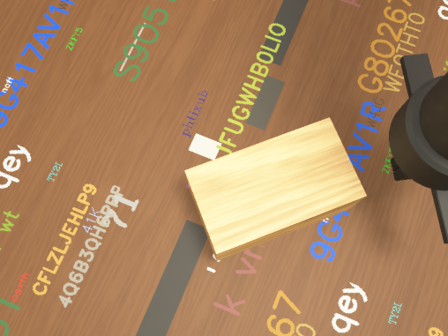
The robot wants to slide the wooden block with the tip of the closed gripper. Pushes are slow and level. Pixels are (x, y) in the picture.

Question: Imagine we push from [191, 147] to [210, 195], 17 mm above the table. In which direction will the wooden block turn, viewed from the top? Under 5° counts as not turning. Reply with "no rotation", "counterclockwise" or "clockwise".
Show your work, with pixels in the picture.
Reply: In the picture, it goes mostly down.
The center of mass is at [271, 191].
The push's line passes left of the center of mass.
Pushing down, left of the center of mass, turns it counterclockwise.
Answer: counterclockwise
